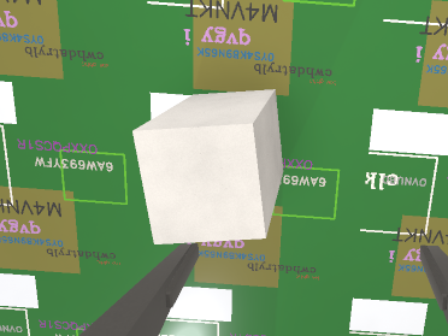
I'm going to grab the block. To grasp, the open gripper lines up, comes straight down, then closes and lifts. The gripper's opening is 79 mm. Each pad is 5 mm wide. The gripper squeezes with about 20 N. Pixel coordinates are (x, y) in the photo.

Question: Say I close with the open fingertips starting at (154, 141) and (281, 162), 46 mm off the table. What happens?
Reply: It's held firmly, and lifts cleanly.
